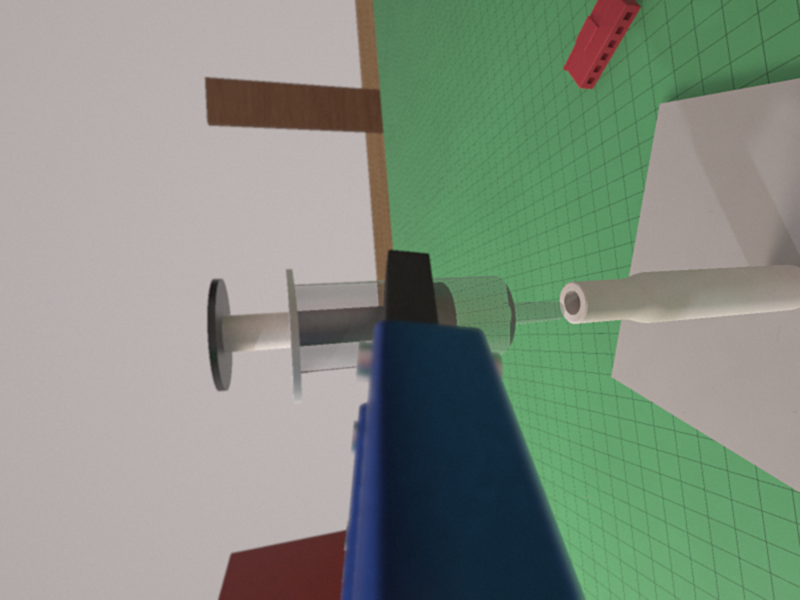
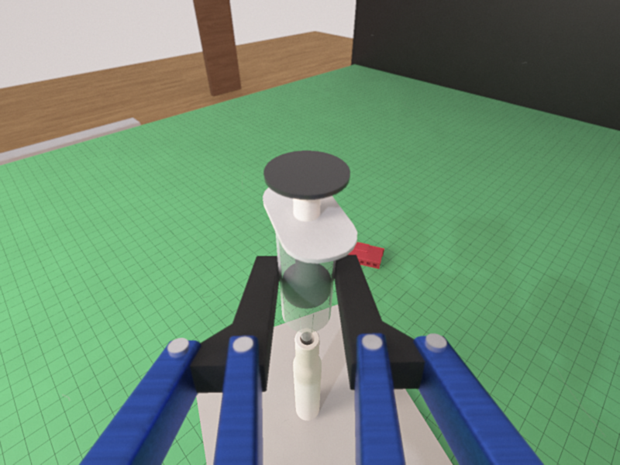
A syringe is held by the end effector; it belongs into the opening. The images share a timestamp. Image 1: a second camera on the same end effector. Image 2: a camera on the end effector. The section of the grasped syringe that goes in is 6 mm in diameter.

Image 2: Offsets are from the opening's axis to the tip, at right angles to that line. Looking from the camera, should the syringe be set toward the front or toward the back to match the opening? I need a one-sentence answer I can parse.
It should be set toward the back.

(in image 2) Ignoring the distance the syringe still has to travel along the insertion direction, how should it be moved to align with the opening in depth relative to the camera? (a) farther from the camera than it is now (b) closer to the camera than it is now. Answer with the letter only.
a
